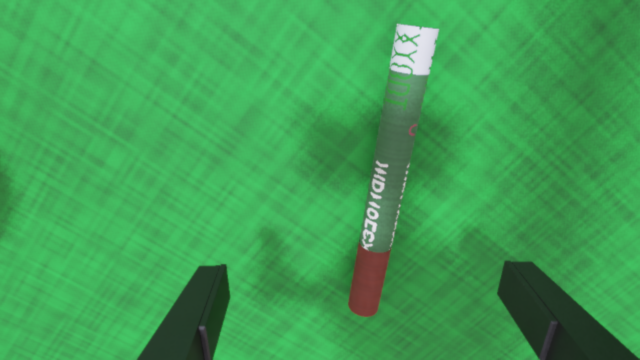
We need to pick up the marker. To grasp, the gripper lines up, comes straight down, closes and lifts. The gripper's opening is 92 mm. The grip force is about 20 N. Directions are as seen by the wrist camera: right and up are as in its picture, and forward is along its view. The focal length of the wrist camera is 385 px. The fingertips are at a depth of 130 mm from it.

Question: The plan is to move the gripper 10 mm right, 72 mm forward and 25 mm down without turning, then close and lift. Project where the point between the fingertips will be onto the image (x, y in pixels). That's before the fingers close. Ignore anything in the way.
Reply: (368, 290)

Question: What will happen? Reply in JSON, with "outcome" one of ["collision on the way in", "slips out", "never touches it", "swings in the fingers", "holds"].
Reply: {"outcome": "holds"}

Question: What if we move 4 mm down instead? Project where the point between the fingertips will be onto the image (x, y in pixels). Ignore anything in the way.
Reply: (365, 290)

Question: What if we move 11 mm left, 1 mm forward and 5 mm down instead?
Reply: (333, 292)
